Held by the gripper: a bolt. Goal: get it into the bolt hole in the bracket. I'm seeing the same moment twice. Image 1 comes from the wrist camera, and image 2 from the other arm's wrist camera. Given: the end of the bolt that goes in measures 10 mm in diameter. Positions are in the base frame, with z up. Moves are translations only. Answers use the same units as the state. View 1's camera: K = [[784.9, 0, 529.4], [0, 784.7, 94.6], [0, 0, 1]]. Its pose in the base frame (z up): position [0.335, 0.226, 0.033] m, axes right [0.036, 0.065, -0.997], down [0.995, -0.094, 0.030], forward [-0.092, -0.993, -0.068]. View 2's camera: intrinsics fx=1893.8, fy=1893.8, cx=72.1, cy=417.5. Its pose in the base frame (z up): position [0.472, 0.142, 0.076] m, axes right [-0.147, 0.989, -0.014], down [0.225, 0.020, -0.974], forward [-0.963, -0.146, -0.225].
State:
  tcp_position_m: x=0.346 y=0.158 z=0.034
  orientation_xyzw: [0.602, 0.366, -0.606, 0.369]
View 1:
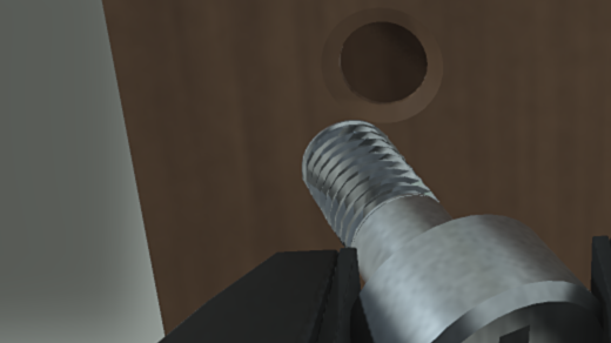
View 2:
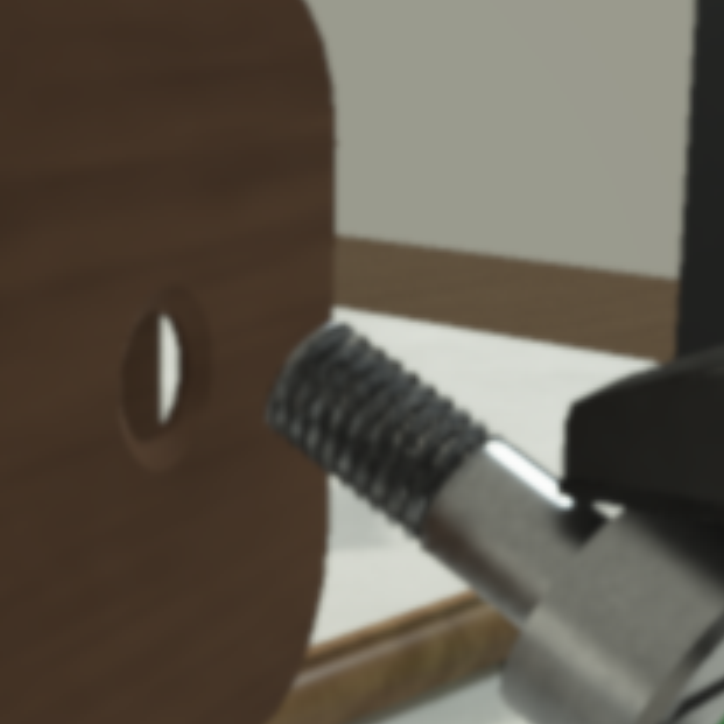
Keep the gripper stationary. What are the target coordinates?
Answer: x=0.346 y=0.158 z=0.034
